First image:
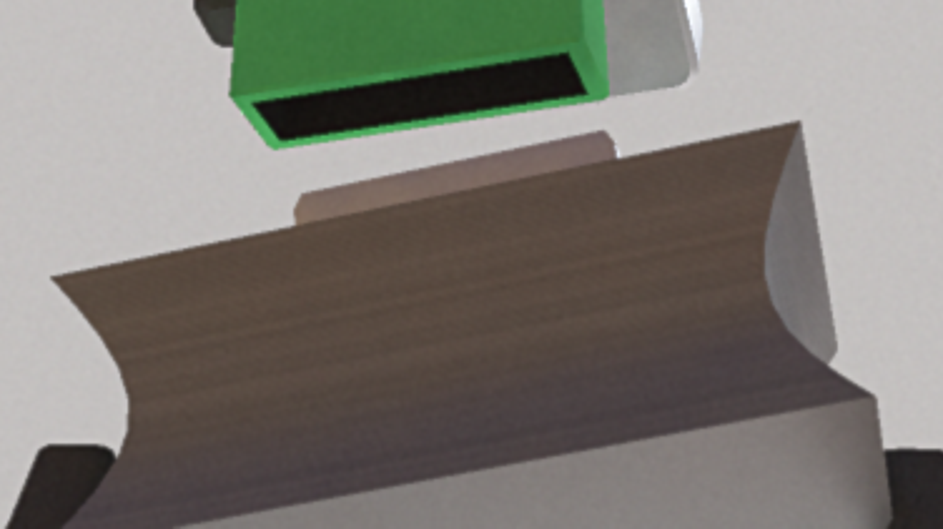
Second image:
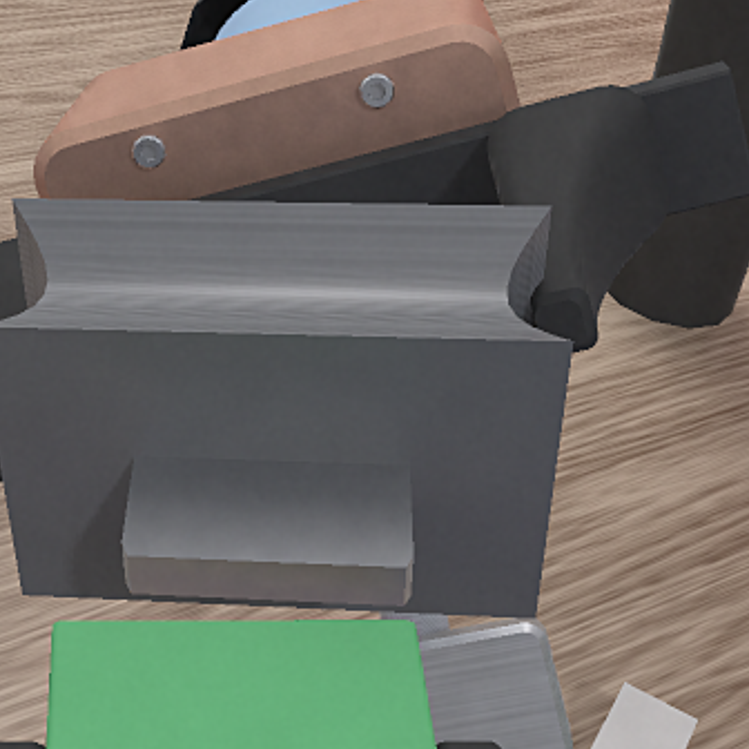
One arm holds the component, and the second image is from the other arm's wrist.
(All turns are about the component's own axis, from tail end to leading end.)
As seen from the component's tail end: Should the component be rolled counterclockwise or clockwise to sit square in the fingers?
Clockwise
